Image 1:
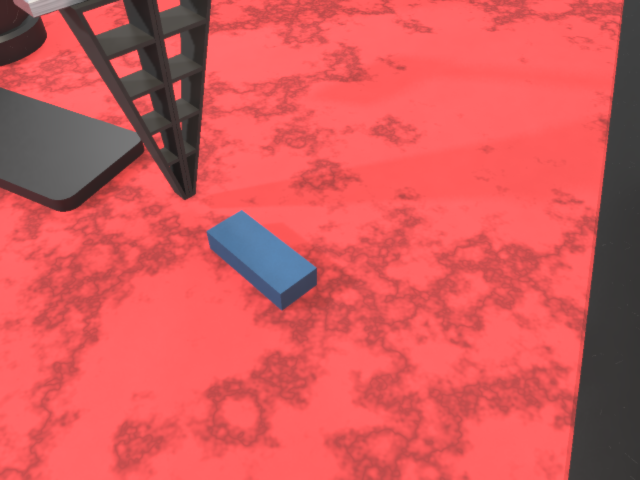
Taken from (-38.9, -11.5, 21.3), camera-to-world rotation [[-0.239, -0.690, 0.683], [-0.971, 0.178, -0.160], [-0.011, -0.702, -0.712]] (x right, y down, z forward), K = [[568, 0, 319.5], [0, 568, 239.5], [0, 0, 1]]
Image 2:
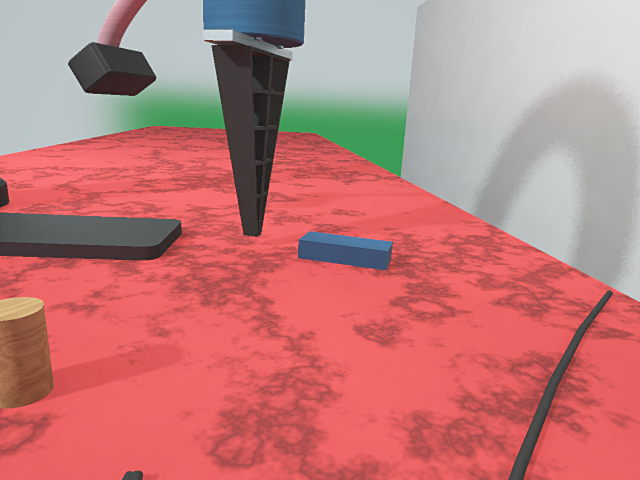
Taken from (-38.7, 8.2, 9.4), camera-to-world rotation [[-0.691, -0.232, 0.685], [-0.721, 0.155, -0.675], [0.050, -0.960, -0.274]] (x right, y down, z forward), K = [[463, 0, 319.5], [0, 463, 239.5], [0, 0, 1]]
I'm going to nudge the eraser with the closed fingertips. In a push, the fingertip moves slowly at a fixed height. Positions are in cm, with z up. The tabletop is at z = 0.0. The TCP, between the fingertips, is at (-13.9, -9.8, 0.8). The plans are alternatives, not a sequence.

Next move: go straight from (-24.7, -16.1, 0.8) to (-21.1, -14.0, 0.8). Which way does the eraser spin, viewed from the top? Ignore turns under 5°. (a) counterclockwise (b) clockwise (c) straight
c

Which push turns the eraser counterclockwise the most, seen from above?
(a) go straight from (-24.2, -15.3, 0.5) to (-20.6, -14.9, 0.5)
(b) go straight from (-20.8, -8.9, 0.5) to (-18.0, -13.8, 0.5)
(a)

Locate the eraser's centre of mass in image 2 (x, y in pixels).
(345, 249)
